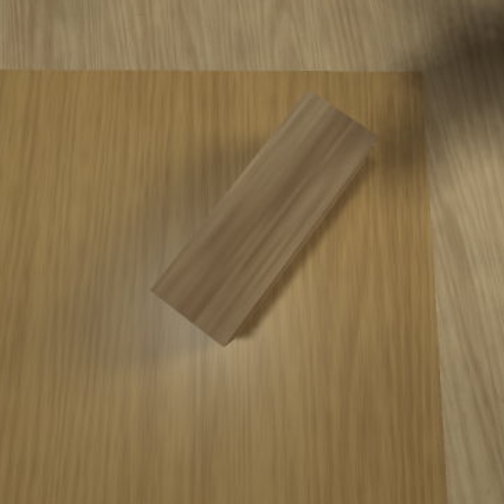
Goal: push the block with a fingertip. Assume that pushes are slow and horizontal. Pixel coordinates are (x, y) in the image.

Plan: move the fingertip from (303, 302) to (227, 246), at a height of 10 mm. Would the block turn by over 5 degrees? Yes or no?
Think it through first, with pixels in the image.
In the image, it goes mostly left.
The center of mass is at (269, 221).
The push's line passes below the center of mass.
Pushing left, below the center of mass, turns it clockwise.
Answer: Yes
